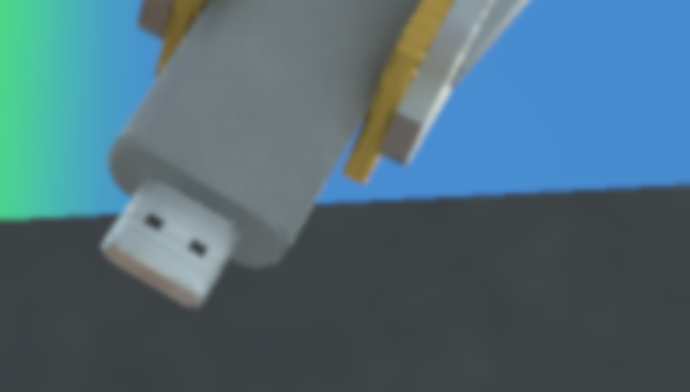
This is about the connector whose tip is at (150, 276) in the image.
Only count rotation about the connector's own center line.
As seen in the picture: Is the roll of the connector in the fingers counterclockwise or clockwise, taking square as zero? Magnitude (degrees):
clockwise, 6°
